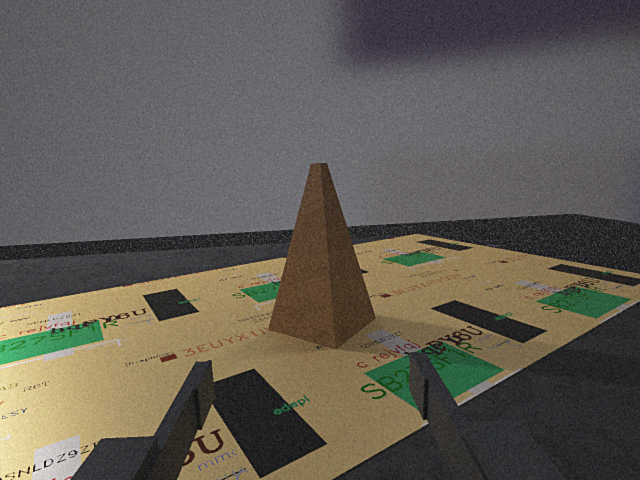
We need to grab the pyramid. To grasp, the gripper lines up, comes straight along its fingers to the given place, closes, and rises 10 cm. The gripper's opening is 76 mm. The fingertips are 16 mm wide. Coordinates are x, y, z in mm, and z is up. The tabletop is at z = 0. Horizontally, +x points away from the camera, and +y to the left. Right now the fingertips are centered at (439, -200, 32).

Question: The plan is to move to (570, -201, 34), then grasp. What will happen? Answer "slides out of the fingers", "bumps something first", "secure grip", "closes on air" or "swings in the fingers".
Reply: secure grip

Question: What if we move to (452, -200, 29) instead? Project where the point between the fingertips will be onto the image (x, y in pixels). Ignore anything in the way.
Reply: (312, 364)

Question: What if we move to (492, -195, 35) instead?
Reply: (304, 315)

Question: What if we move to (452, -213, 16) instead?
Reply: (344, 389)

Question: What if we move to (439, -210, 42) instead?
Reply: (337, 350)

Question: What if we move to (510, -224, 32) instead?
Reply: (356, 305)

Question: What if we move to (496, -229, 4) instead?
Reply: (368, 363)
